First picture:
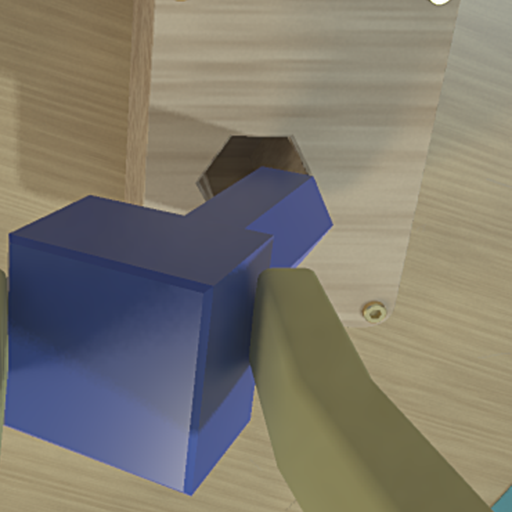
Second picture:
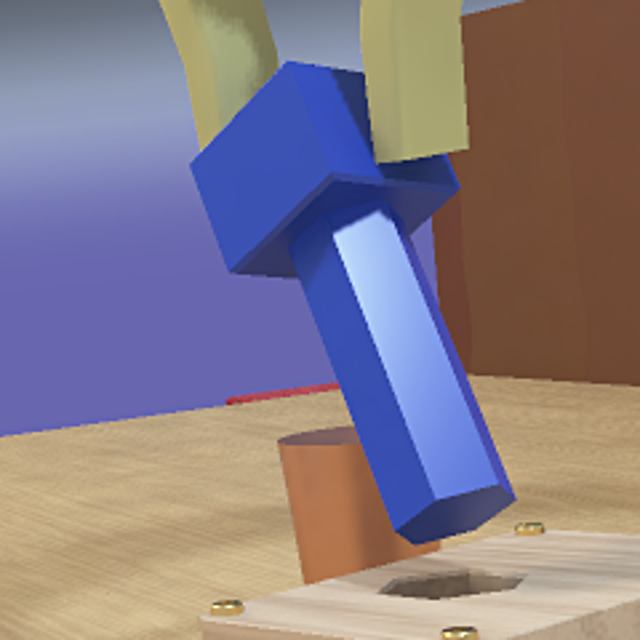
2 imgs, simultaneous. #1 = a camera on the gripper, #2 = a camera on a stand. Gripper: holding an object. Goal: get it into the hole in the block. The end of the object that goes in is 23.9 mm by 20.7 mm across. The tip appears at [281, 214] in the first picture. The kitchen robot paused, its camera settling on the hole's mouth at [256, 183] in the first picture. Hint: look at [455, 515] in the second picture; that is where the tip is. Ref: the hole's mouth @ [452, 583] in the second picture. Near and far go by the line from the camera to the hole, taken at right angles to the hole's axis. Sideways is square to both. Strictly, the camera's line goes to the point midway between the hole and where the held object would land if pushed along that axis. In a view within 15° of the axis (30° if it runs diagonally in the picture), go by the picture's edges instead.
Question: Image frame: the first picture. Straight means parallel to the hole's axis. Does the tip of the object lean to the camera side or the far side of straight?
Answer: It leans to the far side, by 23.7°.
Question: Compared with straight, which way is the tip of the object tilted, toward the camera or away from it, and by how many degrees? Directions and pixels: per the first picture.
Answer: Away from the camera, 23.7°
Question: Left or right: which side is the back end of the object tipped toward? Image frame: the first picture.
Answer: Left
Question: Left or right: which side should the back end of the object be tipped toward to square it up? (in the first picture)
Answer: Right
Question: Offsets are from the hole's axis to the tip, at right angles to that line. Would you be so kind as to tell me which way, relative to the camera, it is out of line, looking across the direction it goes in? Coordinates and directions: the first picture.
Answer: Away from the camera
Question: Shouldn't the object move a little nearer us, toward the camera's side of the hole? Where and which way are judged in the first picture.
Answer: Yes
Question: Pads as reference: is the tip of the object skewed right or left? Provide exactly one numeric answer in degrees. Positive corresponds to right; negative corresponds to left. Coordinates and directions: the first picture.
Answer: 30.6
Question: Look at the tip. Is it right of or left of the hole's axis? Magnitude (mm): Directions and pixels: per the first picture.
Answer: 2.6 mm right
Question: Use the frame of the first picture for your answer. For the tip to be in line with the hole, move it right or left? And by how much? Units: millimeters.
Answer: 2.6 mm left
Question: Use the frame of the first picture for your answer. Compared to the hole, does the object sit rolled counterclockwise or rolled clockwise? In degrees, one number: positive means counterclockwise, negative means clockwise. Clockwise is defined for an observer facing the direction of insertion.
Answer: 0.5
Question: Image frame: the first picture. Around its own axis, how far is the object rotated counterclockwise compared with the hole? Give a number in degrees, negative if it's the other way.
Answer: 0.5
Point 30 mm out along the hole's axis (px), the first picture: [282, 244]
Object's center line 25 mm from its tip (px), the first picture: [244, 244]
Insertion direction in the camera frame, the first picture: [0.00, -0.46, 0.89]
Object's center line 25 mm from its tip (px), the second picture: [409, 397]
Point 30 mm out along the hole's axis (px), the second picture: [439, 422]
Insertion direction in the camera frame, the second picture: [0.10, 0.99, 0.13]
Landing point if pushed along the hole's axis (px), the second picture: [461, 586]
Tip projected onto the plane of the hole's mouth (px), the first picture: [270, 189]
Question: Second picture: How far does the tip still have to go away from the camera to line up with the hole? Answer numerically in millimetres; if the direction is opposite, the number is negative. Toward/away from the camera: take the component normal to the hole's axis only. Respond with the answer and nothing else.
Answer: 3.6
